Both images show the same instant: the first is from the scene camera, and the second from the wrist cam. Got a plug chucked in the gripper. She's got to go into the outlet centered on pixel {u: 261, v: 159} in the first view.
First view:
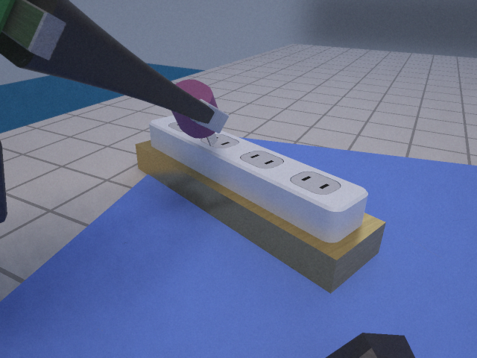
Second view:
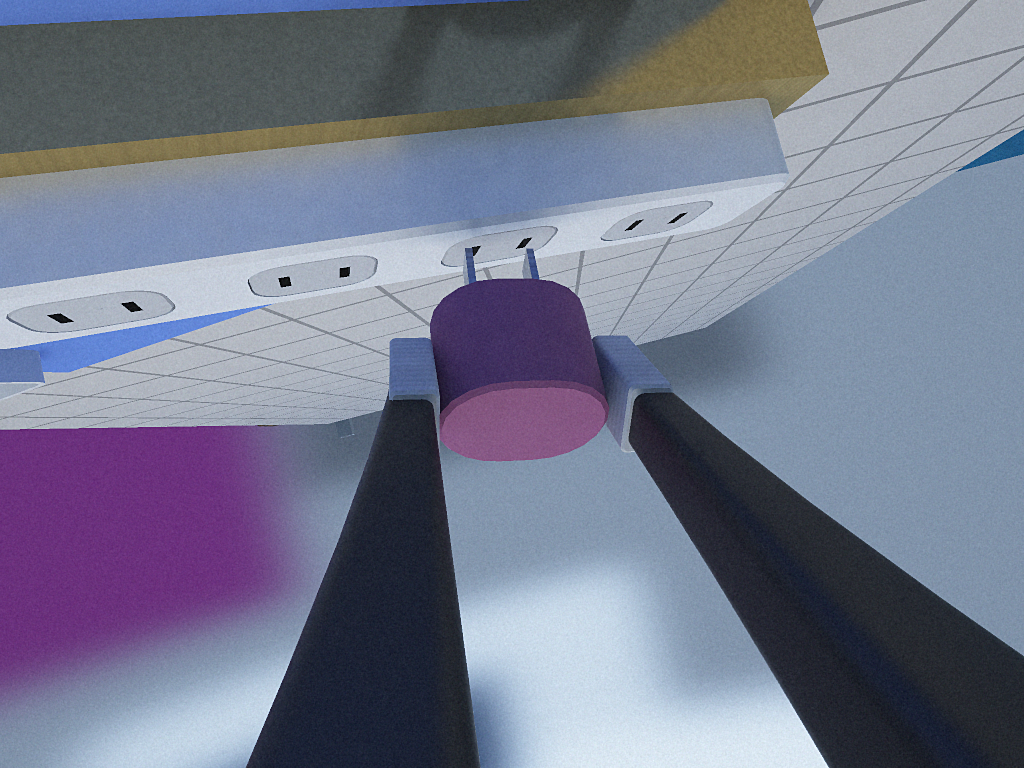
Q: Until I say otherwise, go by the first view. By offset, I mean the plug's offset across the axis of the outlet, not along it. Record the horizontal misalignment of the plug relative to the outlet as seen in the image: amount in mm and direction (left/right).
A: 36.3 mm left
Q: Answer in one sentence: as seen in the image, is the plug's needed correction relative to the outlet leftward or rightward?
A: Its needed correction is rightward.
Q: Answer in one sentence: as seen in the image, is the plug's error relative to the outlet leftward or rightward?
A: Its error is leftward.
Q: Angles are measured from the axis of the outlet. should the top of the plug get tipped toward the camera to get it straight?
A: no
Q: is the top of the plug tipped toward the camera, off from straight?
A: yes
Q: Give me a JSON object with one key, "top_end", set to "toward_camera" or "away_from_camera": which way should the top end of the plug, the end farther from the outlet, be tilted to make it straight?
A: {"top_end": "away_from_camera"}
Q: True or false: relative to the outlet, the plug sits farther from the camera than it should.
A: True
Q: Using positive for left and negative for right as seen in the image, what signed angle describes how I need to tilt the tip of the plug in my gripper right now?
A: 12°
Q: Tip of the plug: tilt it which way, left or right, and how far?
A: 12° to the left
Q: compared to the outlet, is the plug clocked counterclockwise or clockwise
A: counterclockwise
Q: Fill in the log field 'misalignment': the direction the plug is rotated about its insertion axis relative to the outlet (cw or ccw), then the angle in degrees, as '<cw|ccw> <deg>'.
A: ccw 2
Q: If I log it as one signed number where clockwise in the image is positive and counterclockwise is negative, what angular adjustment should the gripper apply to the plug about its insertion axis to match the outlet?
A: 2°
